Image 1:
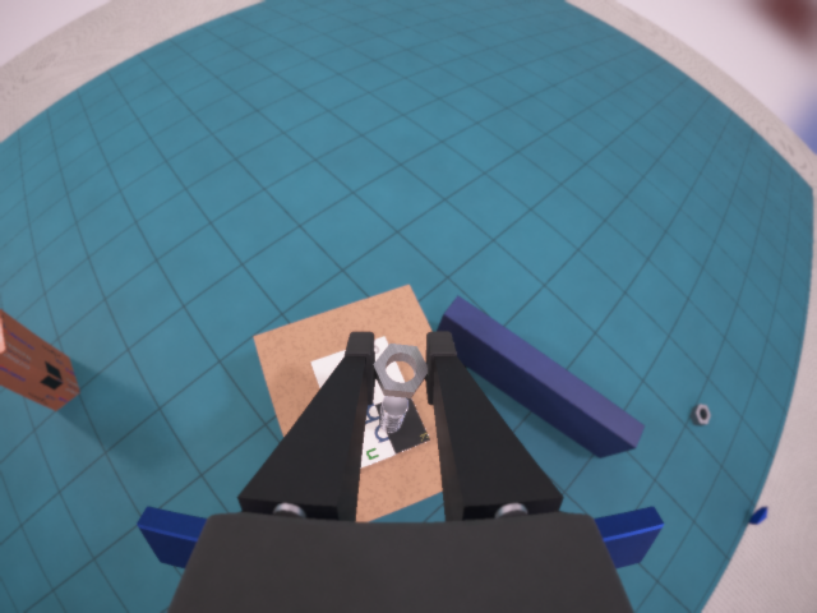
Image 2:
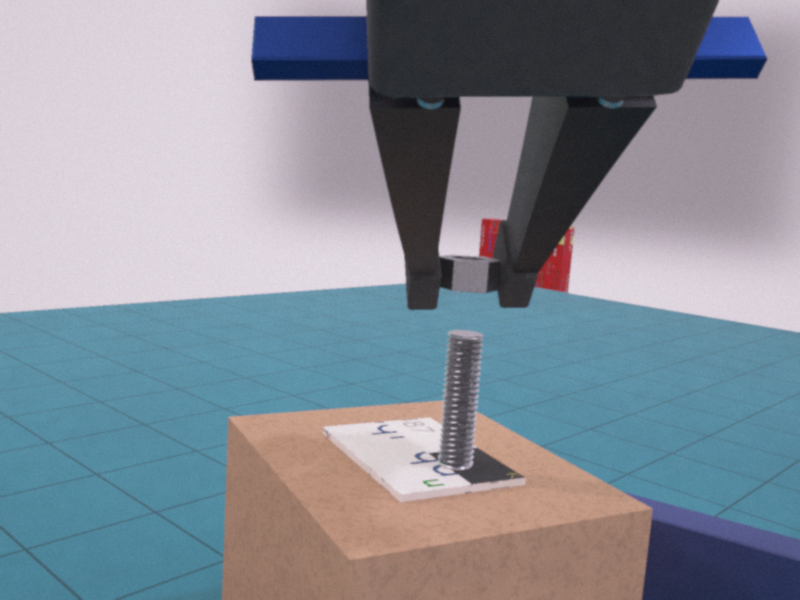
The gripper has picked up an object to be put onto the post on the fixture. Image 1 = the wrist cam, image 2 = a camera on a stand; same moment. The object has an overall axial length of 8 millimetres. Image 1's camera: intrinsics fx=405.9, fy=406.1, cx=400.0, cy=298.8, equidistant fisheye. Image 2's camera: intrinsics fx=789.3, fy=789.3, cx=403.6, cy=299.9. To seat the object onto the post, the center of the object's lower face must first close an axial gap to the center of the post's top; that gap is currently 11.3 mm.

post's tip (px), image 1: (395, 404)
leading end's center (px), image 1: (399, 375)
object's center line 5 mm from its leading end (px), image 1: (400, 370)
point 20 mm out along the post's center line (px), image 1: (399, 389)
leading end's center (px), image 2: (467, 288)
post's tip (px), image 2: (465, 333)
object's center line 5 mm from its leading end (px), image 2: (468, 270)
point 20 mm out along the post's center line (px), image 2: (471, 260)
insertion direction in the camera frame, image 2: [-0.07, 0.99, 0.15]
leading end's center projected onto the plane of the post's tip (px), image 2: (463, 328)
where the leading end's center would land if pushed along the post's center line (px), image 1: (397, 384)
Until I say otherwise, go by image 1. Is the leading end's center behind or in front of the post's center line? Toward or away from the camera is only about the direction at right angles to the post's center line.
behind
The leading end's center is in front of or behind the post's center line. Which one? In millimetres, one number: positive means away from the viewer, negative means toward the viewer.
+8
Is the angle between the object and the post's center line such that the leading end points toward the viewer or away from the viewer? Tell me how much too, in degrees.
0.0°
